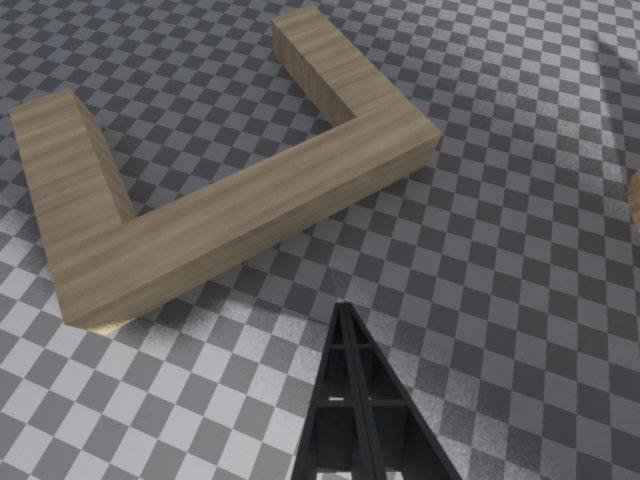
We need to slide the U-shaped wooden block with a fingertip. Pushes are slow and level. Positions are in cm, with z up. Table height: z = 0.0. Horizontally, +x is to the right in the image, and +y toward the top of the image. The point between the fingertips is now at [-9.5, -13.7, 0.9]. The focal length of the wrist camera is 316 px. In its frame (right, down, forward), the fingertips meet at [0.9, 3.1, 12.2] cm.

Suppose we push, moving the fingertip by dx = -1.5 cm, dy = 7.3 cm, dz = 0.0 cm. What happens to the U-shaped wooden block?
It slides, and turns counterclockwise by about 15° (seen from above).

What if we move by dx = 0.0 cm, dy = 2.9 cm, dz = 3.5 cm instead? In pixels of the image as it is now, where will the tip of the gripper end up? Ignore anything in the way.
[347, 208]

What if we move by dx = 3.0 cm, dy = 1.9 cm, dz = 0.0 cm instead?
[412, 273]

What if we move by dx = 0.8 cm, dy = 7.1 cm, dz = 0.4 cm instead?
[355, 166]

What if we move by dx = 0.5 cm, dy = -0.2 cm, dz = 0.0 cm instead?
[355, 326]
